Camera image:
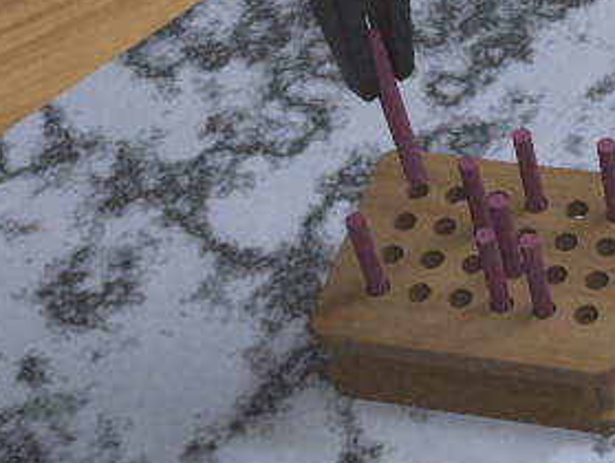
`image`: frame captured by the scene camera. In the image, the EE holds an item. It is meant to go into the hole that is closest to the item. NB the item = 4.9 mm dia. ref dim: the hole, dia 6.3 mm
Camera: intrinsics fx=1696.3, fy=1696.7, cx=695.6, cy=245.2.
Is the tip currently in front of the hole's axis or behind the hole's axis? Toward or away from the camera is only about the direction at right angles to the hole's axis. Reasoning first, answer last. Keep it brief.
Tip at (417, 179), hole at (460, 298)
Gap along the axis ≈ 44.6 mm
Pushed straight in, it lands at (451, 294)
Its miss has a component of 6.5 px away from the viewer
Scale that way ≈ 3.04 px/mm
Offset = 6.5 / 3.04 = 2.1 mm
=> Behind
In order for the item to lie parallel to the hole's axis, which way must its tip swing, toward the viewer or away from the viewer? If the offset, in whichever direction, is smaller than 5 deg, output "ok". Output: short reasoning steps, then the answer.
If it were straight, the item would be seen about 43° from end-on
It's seen about 41° from end-on
Its upper end leans 43 - 41 = 2° toward the viewer, so its tip points away from the viewer
=> ok
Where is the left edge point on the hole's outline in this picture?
(448, 301)
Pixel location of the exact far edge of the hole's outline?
(457, 289)
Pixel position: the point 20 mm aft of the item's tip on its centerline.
(398, 123)
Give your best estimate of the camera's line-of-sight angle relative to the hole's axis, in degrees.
39
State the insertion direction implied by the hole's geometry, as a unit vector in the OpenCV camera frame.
[0.07, 0.63, 0.78]
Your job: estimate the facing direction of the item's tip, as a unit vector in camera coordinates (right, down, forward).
[0.08, 0.59, 0.80]
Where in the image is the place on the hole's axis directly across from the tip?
(427, 183)
